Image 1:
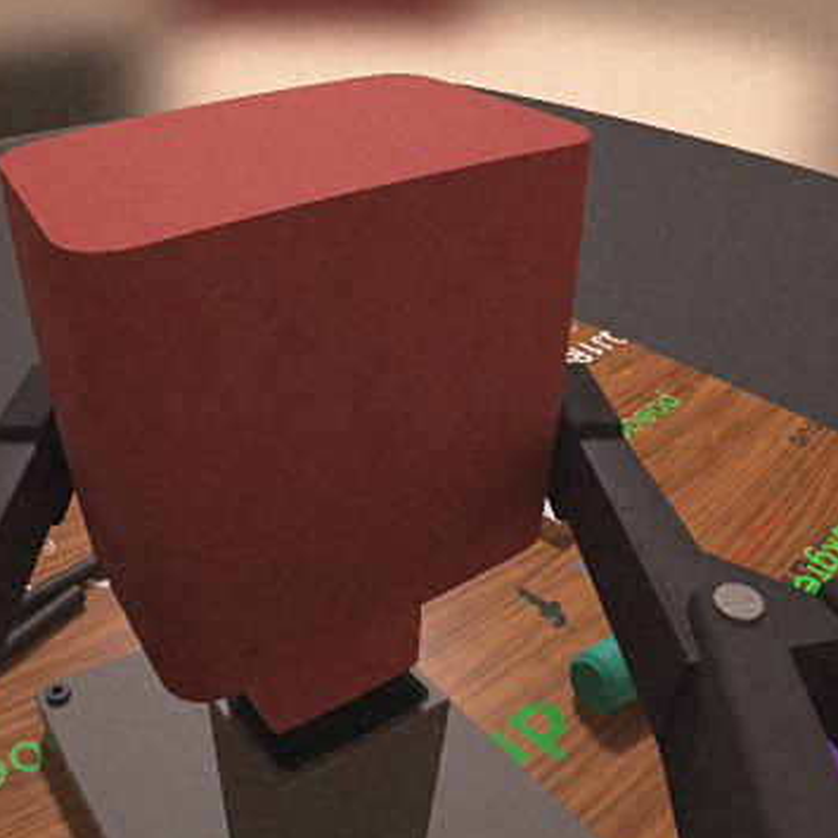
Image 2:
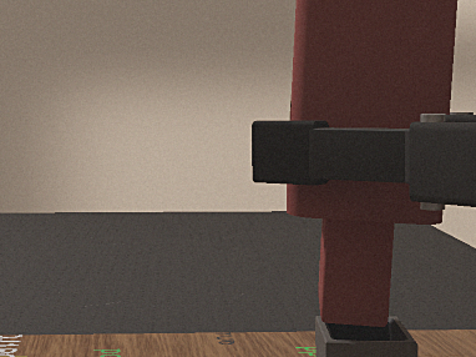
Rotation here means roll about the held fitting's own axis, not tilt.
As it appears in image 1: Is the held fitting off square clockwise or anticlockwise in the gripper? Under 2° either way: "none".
Anticlockwise
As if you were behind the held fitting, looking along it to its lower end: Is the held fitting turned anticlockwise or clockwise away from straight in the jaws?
Anticlockwise
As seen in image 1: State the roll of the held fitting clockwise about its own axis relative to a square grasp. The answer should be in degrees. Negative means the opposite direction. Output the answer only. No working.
-29.1
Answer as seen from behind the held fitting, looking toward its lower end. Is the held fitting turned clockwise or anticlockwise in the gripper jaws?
Anticlockwise
